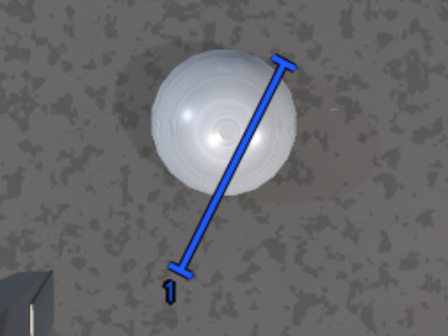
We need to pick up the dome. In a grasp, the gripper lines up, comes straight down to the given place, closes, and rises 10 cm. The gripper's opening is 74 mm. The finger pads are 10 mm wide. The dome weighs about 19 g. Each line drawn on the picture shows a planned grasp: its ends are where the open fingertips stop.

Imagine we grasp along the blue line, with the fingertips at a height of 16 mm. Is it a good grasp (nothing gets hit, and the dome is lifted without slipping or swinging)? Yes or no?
No
